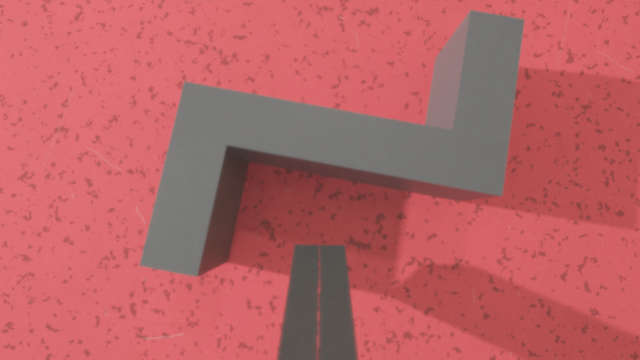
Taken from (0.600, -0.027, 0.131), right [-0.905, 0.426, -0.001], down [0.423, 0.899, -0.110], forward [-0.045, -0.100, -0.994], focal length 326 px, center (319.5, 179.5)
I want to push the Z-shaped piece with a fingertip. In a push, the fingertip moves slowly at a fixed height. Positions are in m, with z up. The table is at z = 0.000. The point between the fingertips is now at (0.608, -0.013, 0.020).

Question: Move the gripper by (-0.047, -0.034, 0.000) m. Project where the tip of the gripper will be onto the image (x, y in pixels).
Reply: (399, 114)

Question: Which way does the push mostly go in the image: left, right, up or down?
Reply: up

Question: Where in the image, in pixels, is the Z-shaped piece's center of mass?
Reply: (337, 148)

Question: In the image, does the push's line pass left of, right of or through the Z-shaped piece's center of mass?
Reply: Right of it

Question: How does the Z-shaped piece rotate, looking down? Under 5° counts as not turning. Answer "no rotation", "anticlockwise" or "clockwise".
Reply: anticlockwise

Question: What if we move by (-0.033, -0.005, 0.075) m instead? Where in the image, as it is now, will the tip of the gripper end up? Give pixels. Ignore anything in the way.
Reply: (566, 189)

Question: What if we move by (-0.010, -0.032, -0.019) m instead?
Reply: (308, 173)
